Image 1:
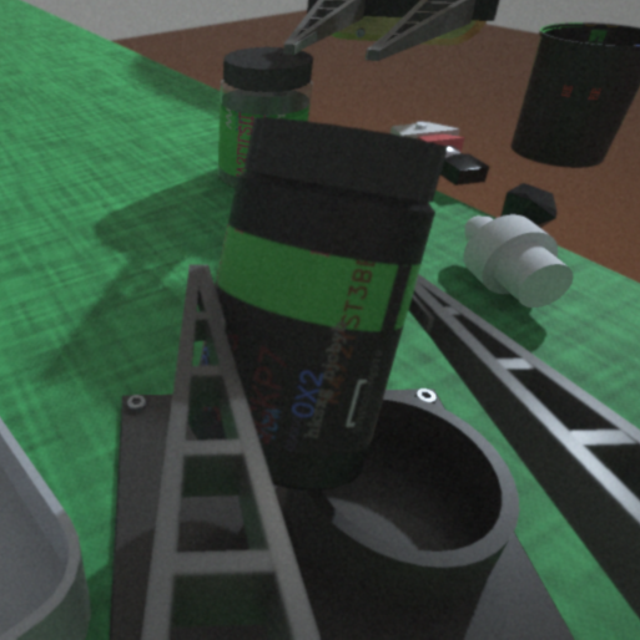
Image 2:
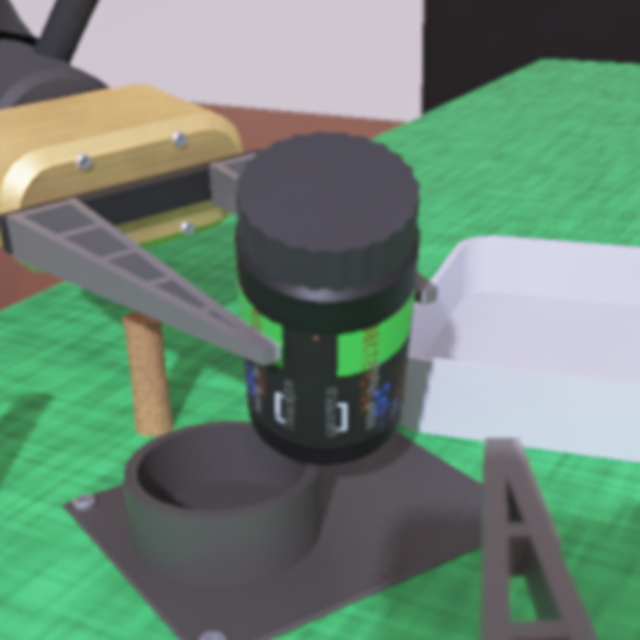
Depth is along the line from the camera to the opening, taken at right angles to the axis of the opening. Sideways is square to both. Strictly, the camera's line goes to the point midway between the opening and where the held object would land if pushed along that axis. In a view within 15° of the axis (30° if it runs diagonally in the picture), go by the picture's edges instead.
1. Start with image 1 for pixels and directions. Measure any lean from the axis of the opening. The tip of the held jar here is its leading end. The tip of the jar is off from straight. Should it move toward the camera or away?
away
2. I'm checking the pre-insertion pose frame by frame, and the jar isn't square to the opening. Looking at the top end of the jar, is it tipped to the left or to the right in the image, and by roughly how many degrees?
To the right, about 2°
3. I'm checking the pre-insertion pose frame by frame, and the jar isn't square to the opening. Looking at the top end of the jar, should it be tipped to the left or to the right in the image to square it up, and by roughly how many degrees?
To the left, about 2°
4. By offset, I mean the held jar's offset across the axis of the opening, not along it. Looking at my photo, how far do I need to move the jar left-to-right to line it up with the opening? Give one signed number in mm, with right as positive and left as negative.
+32.0 mm
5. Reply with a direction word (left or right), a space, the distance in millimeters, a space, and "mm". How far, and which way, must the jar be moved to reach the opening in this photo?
right 32.0 mm
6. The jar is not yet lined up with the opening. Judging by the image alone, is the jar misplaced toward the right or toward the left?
Toward the left
